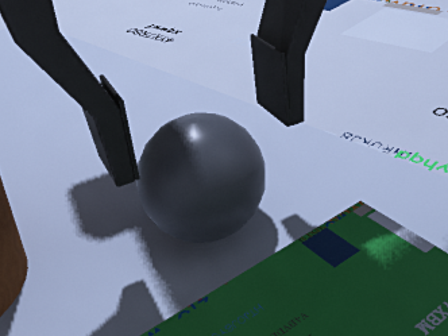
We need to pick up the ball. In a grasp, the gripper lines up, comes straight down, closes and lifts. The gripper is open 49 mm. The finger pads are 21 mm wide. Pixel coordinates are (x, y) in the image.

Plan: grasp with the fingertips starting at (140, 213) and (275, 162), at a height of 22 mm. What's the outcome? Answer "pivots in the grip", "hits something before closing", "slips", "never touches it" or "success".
success
